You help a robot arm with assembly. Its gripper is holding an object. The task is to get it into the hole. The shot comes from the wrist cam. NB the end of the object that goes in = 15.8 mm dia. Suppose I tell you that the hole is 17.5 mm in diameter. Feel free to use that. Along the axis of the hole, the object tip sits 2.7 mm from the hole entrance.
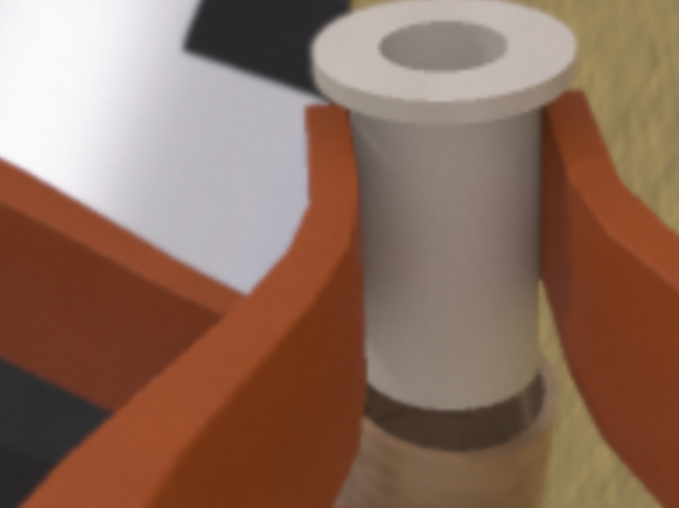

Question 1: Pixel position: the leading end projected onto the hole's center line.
(447, 358)

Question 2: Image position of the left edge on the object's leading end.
(359, 354)

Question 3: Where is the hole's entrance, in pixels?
(445, 381)

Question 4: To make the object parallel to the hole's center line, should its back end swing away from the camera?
No

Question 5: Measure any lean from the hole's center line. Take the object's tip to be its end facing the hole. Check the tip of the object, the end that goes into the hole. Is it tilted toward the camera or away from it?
Toward the camera

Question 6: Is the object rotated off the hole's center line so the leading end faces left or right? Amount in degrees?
5 degrees right

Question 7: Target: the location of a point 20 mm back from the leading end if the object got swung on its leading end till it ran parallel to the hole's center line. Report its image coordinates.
(466, 175)

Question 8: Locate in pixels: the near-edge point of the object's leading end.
(442, 409)

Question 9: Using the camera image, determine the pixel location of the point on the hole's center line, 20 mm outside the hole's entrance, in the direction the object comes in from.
(463, 201)

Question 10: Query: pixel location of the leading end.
(448, 358)
